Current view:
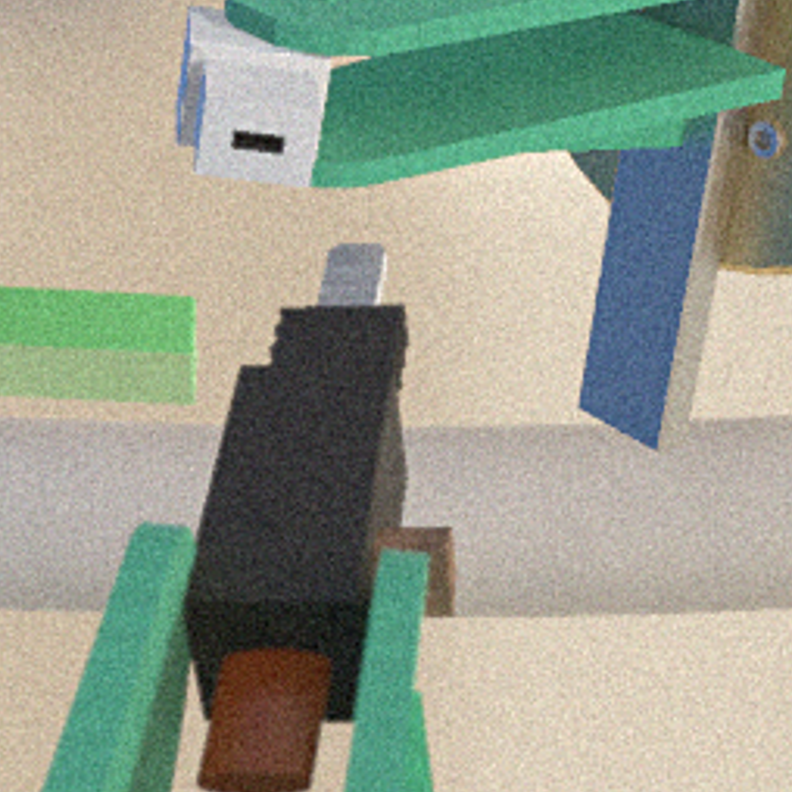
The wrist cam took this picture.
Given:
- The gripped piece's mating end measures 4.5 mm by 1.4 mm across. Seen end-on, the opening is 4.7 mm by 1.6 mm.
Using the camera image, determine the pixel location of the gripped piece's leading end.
[359, 248]
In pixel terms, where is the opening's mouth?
[258, 142]
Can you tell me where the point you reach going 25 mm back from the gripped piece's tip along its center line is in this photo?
[319, 451]
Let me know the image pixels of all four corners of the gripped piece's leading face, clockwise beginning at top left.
[339, 243], [378, 242], [380, 253], [340, 254]
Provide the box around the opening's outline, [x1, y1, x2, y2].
[231, 130, 285, 154]
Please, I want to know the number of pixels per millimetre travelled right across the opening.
11.0
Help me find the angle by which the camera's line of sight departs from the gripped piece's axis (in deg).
35
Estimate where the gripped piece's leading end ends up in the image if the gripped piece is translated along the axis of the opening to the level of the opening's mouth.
[333, 127]
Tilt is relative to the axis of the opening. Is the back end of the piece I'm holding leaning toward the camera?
No.
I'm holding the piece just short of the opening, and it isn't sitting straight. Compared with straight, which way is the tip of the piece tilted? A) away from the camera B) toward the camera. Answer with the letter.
B
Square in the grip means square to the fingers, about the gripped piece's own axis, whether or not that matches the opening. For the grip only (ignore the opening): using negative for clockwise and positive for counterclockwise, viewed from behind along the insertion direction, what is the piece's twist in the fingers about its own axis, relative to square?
9°
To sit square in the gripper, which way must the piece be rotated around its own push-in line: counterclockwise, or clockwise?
It must be rotated clockwise, by 9 degrees.
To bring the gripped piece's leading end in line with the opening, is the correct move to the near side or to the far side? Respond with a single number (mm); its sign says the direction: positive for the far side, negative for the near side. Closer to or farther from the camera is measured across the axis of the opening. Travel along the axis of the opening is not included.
0.3
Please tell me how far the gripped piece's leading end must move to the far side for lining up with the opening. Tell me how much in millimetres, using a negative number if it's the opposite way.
0.3
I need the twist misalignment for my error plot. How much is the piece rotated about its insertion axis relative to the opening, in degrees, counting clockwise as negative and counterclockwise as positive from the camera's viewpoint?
15°
